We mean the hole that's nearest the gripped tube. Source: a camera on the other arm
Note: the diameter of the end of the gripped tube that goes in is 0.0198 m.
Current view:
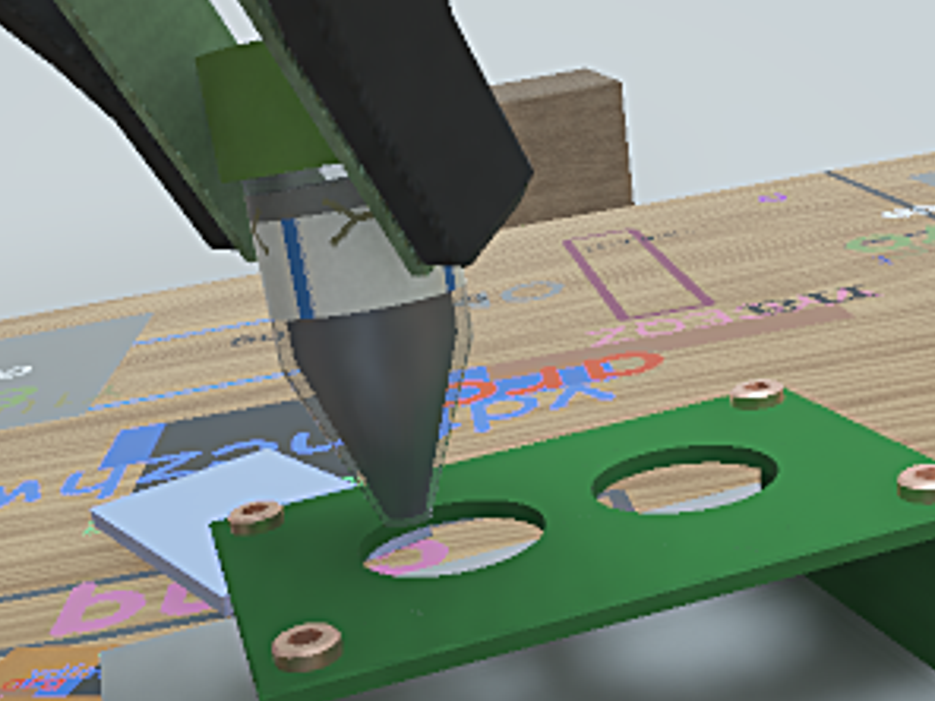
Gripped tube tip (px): [407, 520]
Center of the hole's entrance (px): [451, 536]
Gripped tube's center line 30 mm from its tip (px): [354, 227]
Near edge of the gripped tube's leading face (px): [408, 526]
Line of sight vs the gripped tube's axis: 75°
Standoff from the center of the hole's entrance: 3 mm
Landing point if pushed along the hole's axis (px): [413, 550]
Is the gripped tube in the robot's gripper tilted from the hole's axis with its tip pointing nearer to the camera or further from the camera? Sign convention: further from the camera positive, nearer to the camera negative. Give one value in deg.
-5
